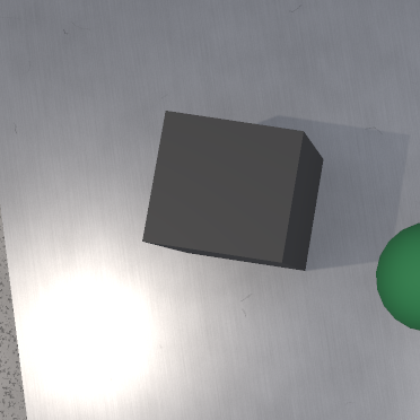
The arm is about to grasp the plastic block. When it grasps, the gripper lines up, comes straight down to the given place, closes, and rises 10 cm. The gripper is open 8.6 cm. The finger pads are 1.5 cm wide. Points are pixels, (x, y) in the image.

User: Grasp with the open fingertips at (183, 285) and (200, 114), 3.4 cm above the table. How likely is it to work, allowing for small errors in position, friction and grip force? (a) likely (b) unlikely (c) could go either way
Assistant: a
